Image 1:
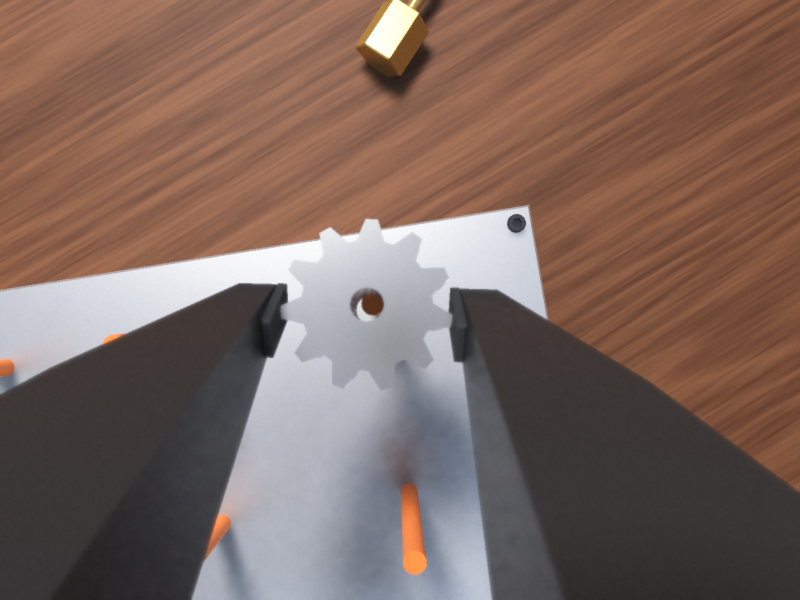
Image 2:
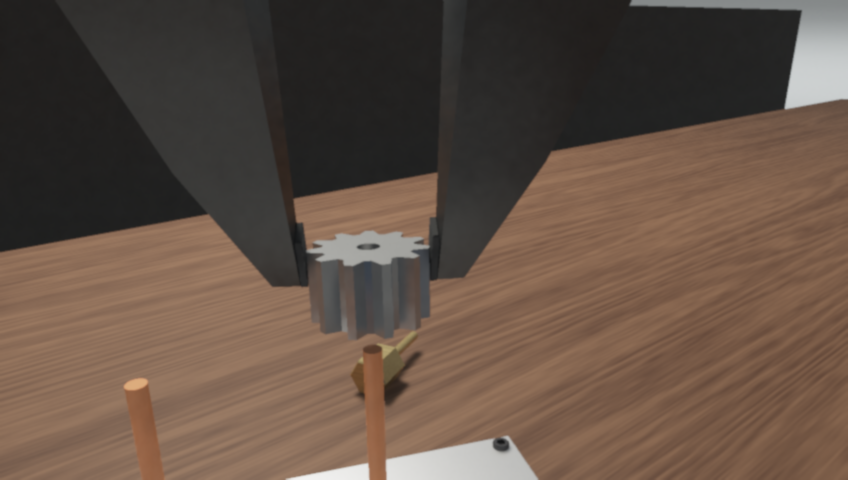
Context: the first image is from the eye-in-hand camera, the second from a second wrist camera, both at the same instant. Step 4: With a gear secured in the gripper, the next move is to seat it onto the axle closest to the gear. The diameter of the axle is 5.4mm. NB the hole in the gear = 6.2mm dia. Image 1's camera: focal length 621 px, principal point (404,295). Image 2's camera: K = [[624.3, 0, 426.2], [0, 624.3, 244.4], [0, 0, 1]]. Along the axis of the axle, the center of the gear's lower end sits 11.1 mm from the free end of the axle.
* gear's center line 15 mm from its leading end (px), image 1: (368,305)
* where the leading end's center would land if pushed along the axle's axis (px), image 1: (372,310)

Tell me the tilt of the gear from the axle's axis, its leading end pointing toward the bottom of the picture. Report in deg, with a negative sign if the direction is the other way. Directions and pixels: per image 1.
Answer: 3
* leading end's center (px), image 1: (371,309)
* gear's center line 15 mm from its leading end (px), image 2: (369,261)
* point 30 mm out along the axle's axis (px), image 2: (368,246)
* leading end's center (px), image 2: (371,315)
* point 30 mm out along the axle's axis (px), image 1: (367,301)
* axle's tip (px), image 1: (372,303)
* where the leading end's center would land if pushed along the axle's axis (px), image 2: (372,351)
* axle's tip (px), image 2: (372,349)

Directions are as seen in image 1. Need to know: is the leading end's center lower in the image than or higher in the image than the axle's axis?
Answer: lower
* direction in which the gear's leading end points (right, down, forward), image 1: [-0.01, 0.07, 1.00]
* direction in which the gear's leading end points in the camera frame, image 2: [0.02, 0.96, 0.28]
